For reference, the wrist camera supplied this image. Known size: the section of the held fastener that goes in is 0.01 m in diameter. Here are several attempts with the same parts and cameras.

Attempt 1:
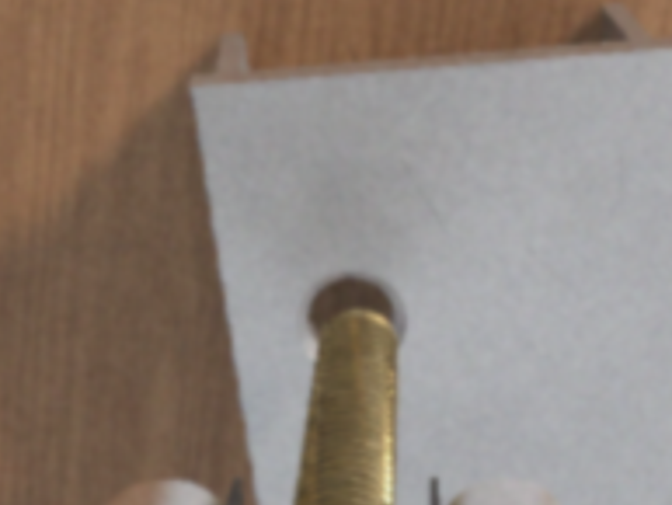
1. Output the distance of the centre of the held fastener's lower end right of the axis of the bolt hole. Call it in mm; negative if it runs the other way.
0.5
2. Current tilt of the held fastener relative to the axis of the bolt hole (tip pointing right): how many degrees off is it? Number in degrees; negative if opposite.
4.6
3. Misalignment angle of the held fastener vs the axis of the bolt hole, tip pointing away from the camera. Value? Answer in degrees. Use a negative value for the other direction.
1.0
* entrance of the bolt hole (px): (351, 322)
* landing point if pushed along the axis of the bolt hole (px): (353, 298)

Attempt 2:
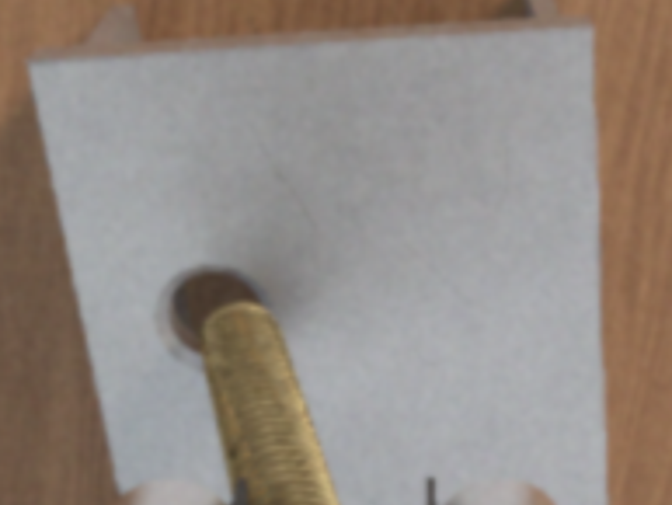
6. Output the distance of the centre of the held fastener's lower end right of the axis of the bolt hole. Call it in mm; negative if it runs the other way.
3.4
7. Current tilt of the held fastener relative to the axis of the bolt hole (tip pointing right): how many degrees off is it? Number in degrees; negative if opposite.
-11.2
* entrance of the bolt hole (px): (215, 320)
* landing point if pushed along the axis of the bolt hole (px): (243, 327)

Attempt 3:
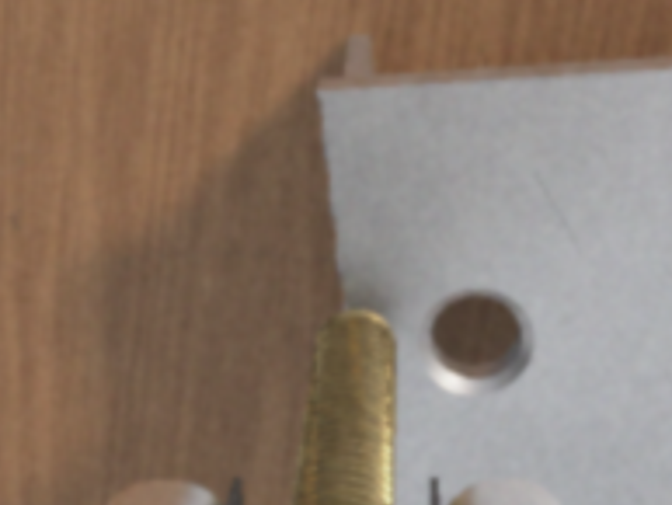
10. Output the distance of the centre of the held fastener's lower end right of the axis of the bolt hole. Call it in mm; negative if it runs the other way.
-14.4
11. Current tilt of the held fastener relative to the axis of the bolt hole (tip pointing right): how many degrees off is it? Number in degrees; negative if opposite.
0.6
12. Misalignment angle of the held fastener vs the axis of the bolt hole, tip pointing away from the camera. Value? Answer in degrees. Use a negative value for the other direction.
0.5
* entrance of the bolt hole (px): (476, 342)
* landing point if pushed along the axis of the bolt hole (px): (357, 337)

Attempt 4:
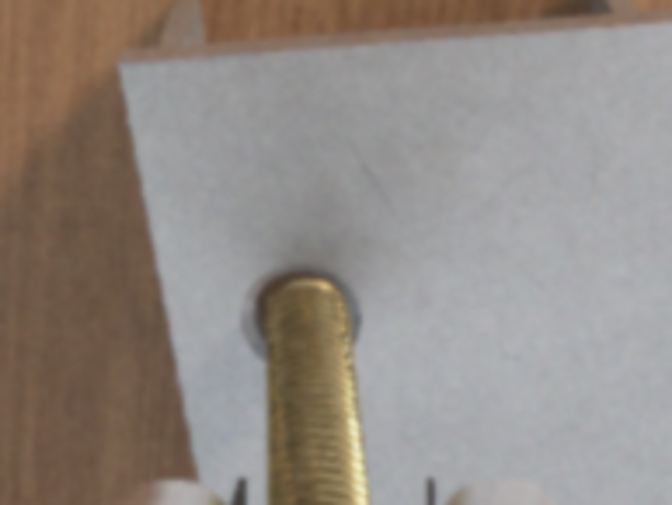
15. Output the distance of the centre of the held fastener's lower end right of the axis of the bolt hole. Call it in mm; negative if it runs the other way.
0.7
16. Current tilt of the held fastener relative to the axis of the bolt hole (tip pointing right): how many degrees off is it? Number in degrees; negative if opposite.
-2.6
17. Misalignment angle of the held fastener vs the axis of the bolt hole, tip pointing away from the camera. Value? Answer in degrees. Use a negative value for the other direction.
-2.3
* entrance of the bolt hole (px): (301, 319)
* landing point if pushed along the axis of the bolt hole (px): (308, 309)
